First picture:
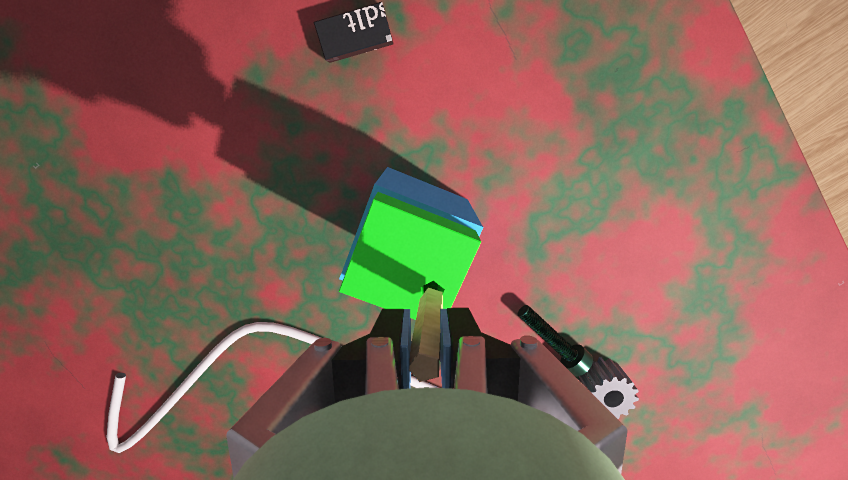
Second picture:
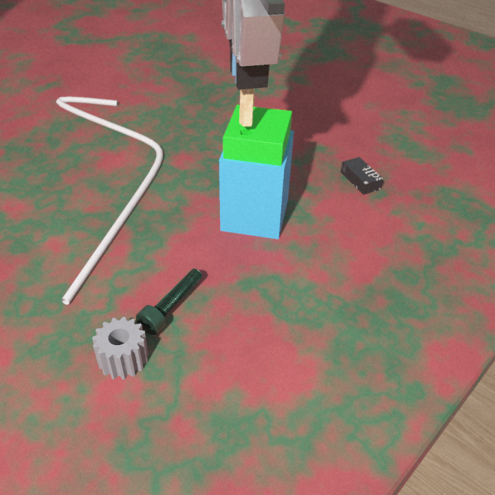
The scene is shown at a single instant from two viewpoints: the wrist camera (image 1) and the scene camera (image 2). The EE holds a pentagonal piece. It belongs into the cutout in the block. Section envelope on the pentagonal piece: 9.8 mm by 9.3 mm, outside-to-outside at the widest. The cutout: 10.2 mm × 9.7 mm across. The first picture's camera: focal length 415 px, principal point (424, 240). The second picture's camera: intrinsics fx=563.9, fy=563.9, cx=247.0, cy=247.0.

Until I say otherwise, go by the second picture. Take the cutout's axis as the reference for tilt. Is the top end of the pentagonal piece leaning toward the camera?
No
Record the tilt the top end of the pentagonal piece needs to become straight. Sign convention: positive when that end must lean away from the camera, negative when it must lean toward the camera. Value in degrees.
-4°
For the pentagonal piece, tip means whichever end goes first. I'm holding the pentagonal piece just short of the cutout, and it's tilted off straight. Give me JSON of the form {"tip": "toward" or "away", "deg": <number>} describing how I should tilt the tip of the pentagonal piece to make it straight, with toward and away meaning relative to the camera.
{"tip": "away", "deg": 4}
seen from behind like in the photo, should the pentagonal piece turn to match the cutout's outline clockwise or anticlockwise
clockwise
